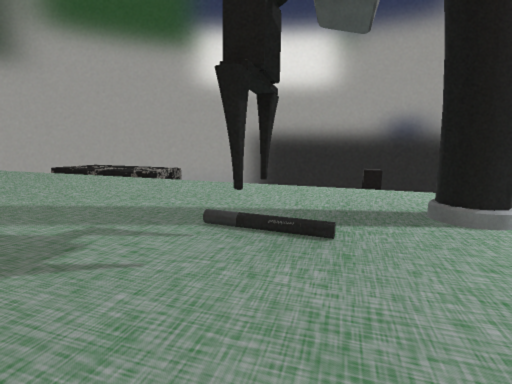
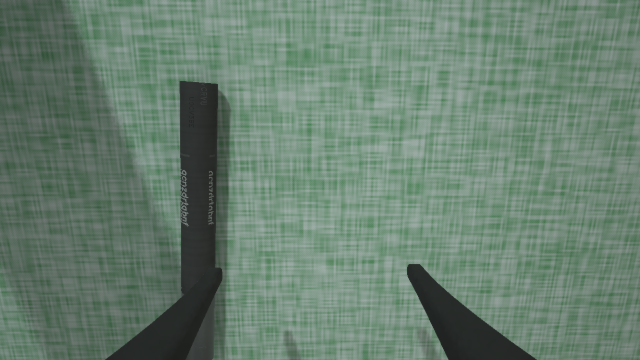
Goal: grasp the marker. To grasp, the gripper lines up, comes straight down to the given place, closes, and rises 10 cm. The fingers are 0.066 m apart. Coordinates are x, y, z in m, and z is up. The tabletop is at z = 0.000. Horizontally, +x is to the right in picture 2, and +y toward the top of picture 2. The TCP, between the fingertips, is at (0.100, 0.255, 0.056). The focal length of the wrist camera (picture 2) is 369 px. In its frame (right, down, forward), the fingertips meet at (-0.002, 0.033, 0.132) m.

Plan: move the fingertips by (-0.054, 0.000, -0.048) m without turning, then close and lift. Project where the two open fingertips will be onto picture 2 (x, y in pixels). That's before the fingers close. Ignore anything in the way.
(131, 225) and (269, 223)

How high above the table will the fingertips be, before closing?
0.008 m

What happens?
It's held firmly, and lifts cleanly.

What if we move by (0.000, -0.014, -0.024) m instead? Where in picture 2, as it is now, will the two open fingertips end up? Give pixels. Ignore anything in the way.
(236, 276) and (390, 273)

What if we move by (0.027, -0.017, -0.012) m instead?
(299, 296) and (463, 293)

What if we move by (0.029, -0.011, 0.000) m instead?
(303, 300) and (482, 296)
